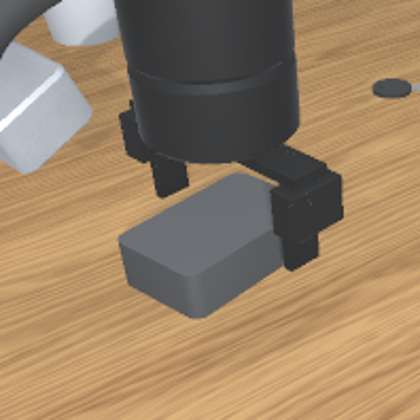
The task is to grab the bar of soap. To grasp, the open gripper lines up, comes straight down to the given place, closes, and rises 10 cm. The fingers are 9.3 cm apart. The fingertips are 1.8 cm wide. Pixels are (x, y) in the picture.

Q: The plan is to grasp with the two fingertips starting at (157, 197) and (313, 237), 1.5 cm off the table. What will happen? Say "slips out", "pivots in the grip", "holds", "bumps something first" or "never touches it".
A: holds
